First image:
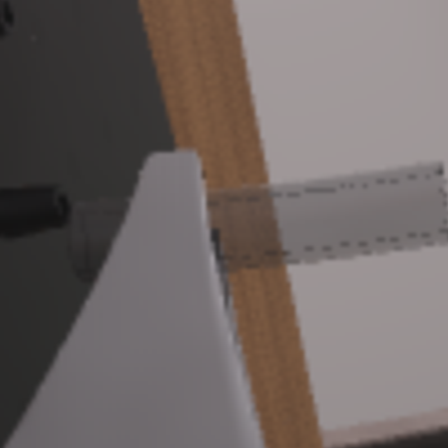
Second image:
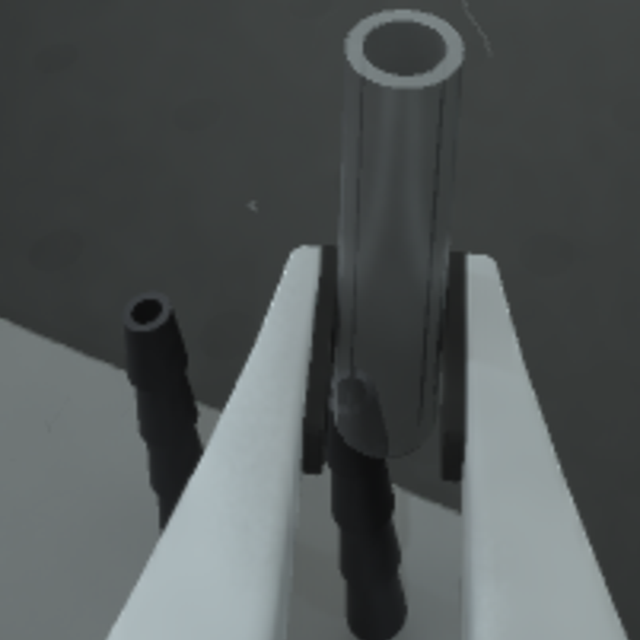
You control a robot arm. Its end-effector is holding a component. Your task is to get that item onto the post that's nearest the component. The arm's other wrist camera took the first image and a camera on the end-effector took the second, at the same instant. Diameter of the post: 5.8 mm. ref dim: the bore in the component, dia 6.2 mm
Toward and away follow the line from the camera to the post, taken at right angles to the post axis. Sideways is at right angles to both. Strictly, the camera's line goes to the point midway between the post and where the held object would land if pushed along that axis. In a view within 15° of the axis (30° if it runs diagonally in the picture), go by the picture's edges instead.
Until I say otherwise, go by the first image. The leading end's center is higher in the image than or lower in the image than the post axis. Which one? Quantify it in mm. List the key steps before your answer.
Leading end at (77, 242), post at (64, 205)
Gap along the axis ≈ 0.6 mm
Pushed straight on, it lands at (72, 243)
Its miss has a component of 38.7 px down in the image
Scale that way ≈ 9.27 px/mm
Offset = 38.7 / 9.27 = 4.2 mm
Answer: lower, 4.2 mm
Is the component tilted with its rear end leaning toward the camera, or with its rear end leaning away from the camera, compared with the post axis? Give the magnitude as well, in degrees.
away, 4°
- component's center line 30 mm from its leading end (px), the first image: (363, 213)
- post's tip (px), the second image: (349, 392)
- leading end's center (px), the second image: (385, 413)
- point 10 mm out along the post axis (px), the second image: (338, 307)
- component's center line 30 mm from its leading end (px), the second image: (400, 137)
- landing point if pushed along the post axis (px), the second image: (385, 418)
